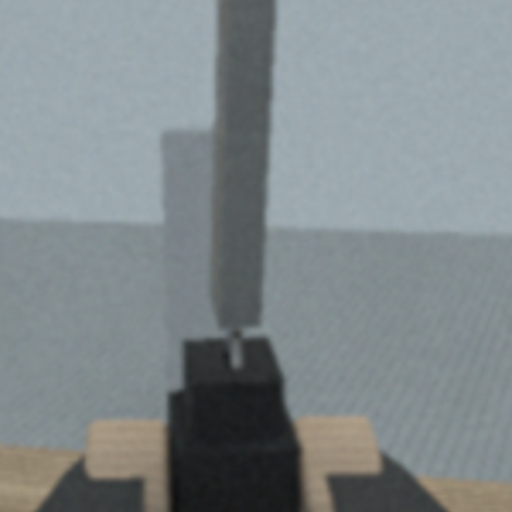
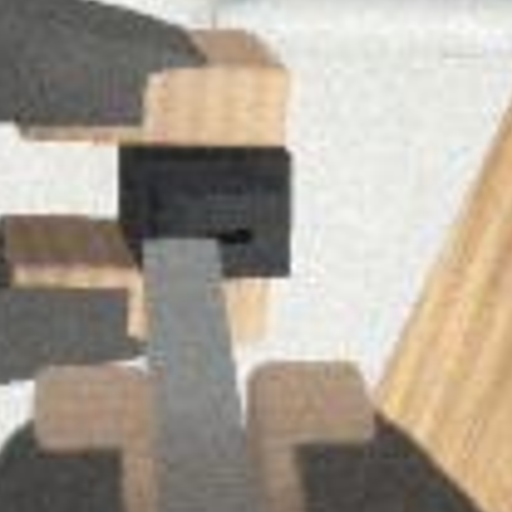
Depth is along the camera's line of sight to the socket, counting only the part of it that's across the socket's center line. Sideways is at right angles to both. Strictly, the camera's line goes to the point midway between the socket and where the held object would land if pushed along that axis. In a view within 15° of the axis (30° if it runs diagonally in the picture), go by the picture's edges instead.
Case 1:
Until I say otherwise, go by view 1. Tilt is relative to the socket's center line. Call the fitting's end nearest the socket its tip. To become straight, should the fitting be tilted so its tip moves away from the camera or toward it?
It should be tilted so its tip moves toward the camera.

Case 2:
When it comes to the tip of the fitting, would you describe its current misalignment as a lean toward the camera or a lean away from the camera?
Away

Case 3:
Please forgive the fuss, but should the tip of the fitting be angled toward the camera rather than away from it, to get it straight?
Yes

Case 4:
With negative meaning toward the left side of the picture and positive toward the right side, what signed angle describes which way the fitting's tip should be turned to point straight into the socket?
+1.8°

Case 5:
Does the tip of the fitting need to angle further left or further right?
Further right

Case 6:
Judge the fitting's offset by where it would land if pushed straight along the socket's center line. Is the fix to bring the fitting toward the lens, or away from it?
Away from the lens, 5.3 mm.

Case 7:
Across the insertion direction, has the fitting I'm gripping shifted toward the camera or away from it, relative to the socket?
It has shifted toward the camera.

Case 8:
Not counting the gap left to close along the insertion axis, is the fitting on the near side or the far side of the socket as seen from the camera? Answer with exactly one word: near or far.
near
